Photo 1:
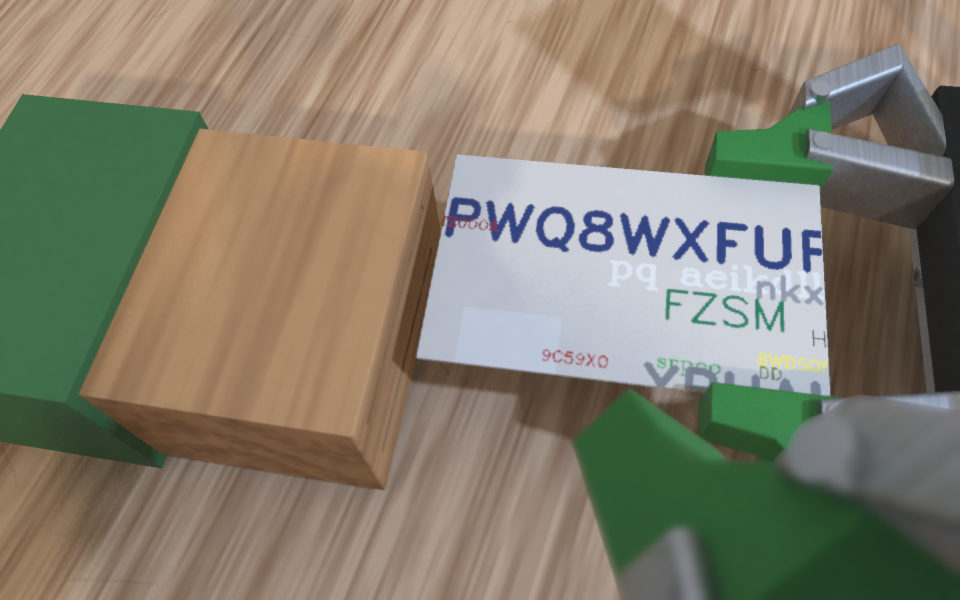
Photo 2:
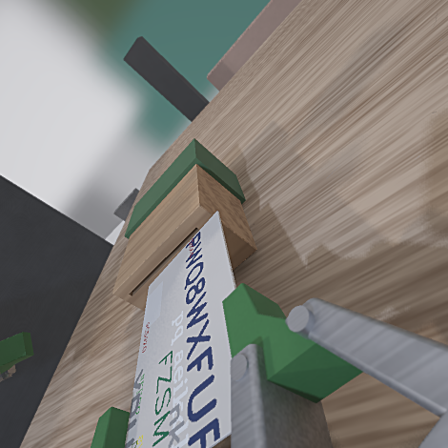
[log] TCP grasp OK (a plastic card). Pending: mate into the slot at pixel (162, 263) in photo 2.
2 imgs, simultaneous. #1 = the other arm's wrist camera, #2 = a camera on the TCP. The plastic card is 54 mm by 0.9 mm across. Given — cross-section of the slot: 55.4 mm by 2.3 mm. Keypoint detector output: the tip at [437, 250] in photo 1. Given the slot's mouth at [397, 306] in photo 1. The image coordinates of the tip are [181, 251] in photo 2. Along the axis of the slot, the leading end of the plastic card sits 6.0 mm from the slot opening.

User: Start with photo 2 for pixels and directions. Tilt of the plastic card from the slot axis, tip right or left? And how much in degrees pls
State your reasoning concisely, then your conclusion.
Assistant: Tip at [181, 251]
50 mm back along its center line: [181, 337]
If it were straight, that would be at [179, 338]
The difference has a component of 1.6 px right
At about 3.03 px/mm, that's 1.6 / 3.03 = 0.5 mm
Its rear end leans asin(0.5 / 50) = 1° that way, so its tip points left
Final answer: Left, 1°
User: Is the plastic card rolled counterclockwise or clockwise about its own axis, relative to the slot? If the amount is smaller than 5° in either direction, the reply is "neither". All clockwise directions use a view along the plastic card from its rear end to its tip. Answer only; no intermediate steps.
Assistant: neither
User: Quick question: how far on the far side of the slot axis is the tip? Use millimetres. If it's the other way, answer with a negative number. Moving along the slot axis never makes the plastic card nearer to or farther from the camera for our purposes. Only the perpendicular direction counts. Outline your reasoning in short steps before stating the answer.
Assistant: Photo 2: tip at [181, 251], slot at [162, 263]
Photo 1: tip at [437, 250], slot at [397, 306]
Let g be the gap along the axis, d the offset away from photo 2's camera, and s the offset to the right in photo 2
s ≈ 9.1 mm
In photo 2 it looks -6.9 mm out along the axis: 0.62 g + 0.79 d - 0.04 s = -6.9
In photo 1 it looks 7.5 mm out along the axis: 0.97 g + 0.04 d + 0.23 s = 7.5
Solving: g = 6.1 mm, d = -13.1 mm
Final answer: -13.1
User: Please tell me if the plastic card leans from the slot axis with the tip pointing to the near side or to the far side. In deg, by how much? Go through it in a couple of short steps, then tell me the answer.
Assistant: Tip at [181, 251]
50 mm back along its center line: [181, 337]
If it were straight, that would be at [179, 338]
The difference has a component of 1.7 px to the near side
At about 2.05 px/mm, that's 1.7 / 2.05 = 0.8 mm
Its rear end leans asin(0.8 / 50) = 1° that way, so its tip points to the far side
Final answer: Far side, 1°
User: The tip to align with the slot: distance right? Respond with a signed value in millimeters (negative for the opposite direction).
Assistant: -9.1
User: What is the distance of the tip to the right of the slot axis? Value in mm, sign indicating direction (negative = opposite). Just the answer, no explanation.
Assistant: 9.1
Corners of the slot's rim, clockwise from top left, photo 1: [422, 203], [423, 209], [368, 425], [366, 422]
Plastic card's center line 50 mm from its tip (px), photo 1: [656, 272]
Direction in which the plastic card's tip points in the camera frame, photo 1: [-0.99, -0.11, 0.12]
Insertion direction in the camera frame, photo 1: [-0.98, -0.13, 0.13]
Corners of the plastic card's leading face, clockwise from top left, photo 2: [215, 212], [216, 213], [151, 285], [150, 284]
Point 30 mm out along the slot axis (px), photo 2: [157, 307]
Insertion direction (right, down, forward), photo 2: [-0.08, -0.49, 0.87]
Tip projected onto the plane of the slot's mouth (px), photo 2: [182, 243]
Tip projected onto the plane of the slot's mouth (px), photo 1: [412, 247]
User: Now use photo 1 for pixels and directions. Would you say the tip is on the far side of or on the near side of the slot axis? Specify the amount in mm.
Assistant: Far side, 7.6 mm
